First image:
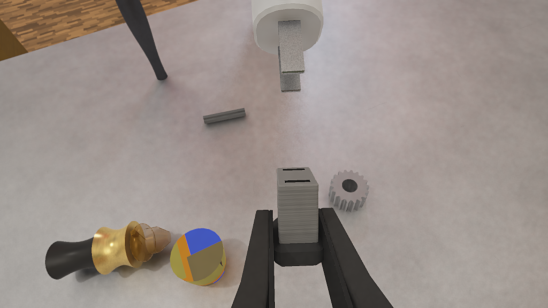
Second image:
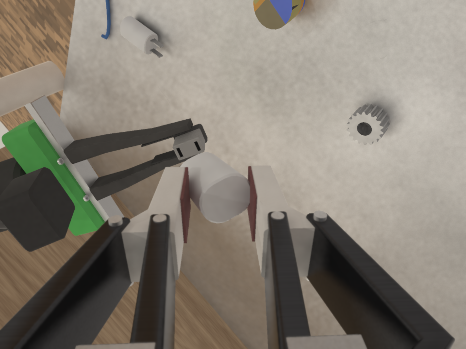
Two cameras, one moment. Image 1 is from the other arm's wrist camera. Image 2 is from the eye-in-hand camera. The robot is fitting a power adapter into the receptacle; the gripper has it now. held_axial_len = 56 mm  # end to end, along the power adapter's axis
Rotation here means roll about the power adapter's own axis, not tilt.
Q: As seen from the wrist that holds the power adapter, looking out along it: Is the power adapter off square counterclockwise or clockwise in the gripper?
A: counterclockwise
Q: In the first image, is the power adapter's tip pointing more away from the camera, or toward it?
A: toward
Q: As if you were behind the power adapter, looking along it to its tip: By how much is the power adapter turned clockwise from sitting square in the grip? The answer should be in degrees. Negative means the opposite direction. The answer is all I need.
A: -22
